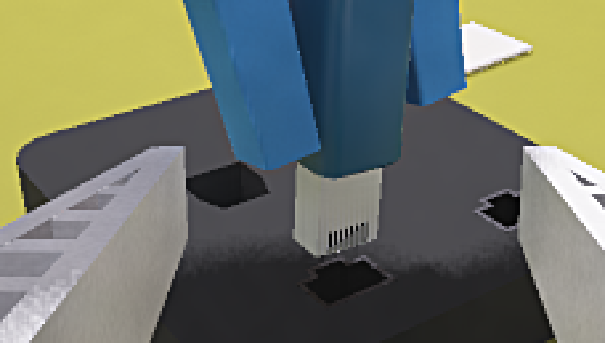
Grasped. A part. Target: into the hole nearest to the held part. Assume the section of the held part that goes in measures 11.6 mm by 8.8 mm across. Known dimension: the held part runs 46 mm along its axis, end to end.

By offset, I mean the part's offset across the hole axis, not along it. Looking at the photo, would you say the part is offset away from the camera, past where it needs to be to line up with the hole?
Yes
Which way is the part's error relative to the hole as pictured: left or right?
Left
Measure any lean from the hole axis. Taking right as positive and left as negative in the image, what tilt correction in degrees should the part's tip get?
4°
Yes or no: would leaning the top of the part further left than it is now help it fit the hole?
yes
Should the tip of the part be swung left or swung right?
It should be swung right.
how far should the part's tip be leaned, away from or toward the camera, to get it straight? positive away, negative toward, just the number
+3°
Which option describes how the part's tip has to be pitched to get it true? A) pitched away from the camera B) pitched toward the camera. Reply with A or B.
A
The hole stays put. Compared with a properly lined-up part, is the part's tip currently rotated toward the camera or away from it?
The tip is rotated 3° toward the camera.
